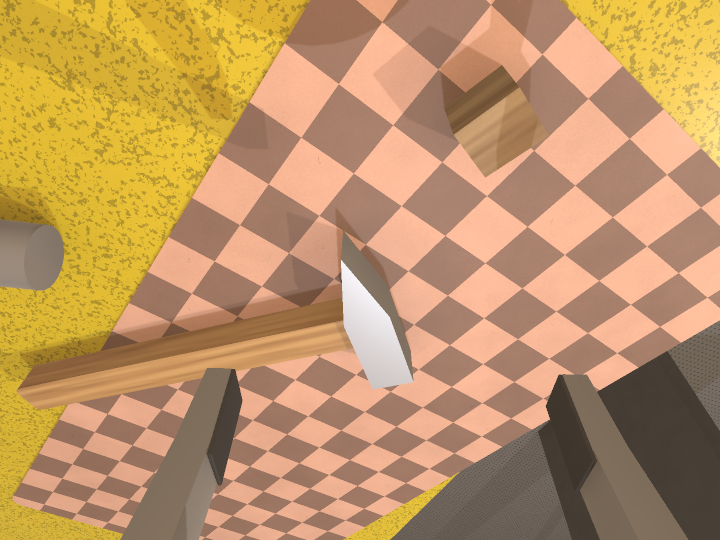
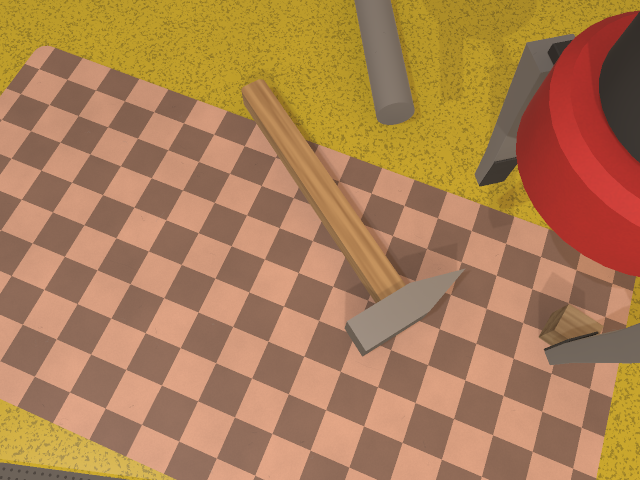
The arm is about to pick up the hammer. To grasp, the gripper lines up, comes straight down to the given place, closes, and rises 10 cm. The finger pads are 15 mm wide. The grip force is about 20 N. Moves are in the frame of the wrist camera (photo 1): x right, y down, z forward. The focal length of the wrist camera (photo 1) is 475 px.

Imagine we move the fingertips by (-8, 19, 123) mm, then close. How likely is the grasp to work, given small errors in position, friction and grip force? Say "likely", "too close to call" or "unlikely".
too close to call

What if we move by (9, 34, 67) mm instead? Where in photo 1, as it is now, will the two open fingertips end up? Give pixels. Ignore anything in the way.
(299, 426) and (510, 430)

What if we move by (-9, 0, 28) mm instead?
(234, 365) and (493, 370)
